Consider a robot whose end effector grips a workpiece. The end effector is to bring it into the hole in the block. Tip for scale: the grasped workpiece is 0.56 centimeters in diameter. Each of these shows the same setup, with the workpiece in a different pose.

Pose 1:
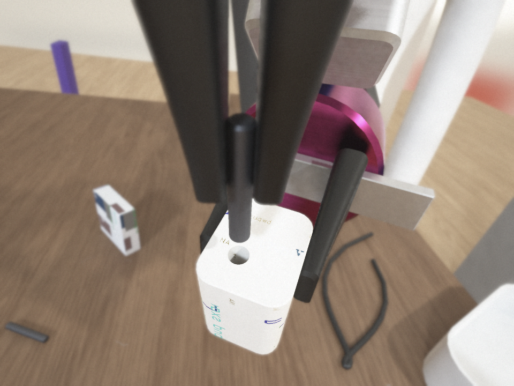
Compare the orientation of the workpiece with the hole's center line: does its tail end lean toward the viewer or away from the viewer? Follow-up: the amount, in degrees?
0°
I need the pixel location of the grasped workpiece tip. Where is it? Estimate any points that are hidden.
(239, 235)

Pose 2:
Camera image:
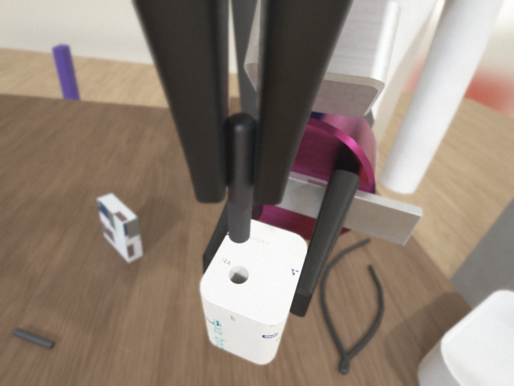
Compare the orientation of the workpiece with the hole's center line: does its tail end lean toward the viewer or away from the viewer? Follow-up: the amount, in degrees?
0°
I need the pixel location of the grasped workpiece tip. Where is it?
(239, 236)

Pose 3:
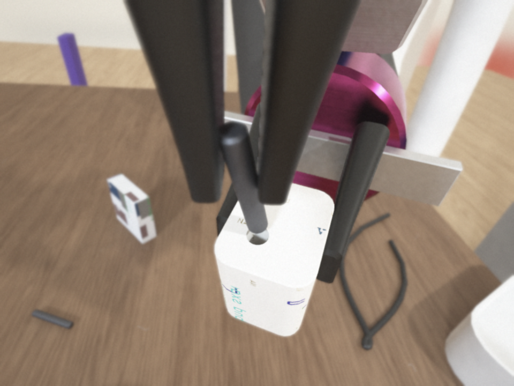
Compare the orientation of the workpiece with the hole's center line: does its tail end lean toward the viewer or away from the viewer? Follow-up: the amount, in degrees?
Toward, 7°
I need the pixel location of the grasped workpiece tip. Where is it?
(257, 225)

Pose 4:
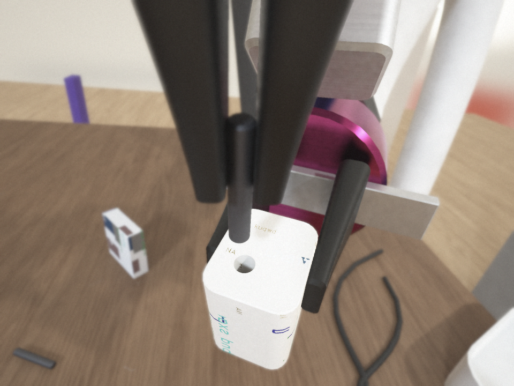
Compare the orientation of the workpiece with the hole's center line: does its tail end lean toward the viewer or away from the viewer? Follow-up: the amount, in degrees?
Toward, 4°
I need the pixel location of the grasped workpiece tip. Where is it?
(239, 236)

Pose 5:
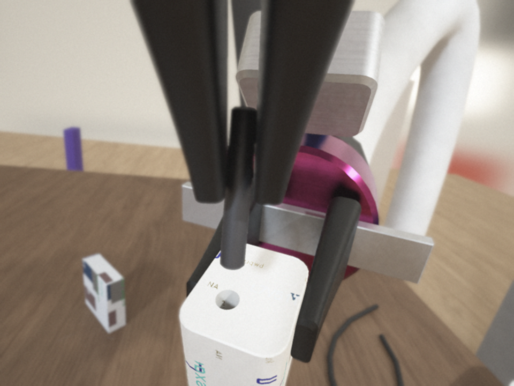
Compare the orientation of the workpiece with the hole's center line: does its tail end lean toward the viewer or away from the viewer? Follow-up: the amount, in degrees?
Away, 21°
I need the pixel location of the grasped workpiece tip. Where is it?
(232, 266)

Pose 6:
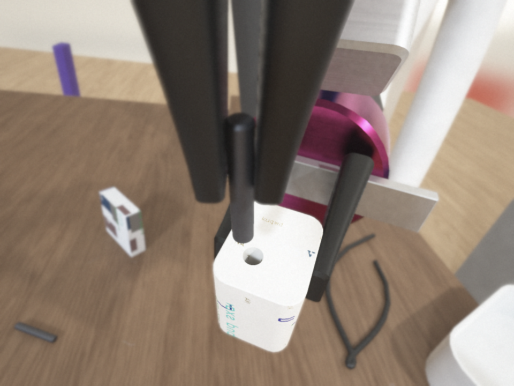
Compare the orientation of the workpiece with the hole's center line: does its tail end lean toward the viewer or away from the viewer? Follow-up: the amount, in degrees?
0°
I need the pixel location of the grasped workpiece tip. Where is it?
(243, 236)

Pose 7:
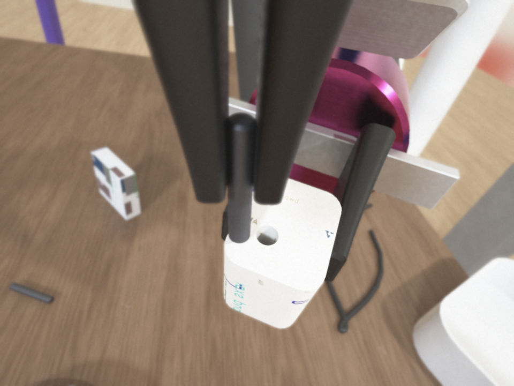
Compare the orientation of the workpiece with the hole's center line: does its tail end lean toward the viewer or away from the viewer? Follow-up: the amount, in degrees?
Away, 7°
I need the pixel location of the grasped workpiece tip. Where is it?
(239, 236)

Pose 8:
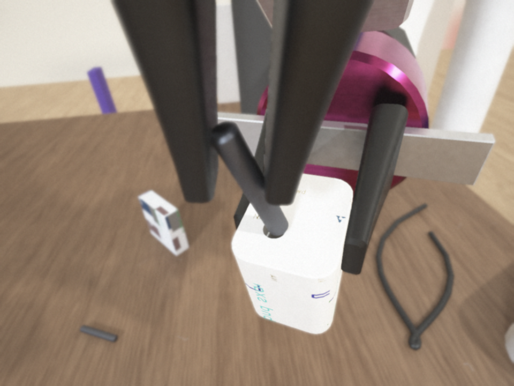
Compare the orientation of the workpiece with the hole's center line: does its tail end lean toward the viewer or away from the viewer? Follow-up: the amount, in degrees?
Toward, 4°
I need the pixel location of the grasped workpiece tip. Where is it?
(278, 227)
